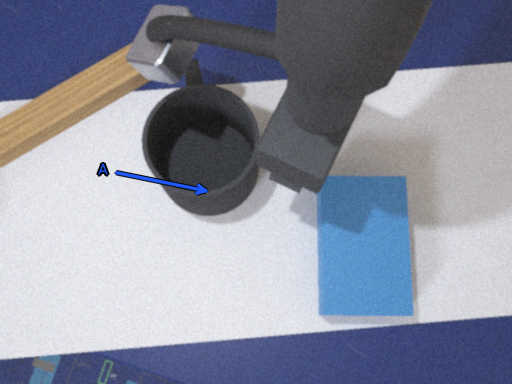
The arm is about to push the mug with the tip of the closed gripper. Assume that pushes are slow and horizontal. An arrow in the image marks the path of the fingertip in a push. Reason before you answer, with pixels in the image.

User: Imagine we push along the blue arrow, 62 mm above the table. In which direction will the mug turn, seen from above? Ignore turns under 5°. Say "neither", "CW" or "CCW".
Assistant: Center of mass: [205, 150]
Path: [116, 172] to [205, 190]
Looking along the push, its line passes 39 mm right of the center of mass.
Pushing on the right turns it counterclockwise.
Answer: CCW
